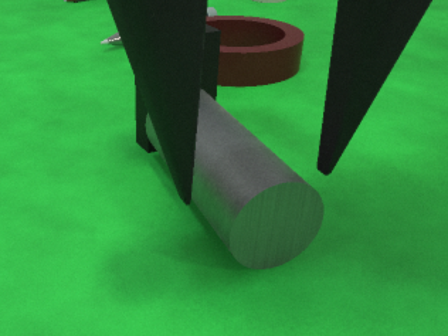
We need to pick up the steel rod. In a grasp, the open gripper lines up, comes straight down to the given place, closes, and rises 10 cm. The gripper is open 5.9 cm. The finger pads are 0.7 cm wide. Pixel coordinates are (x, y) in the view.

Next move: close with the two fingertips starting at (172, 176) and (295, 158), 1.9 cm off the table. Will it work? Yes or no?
Yes
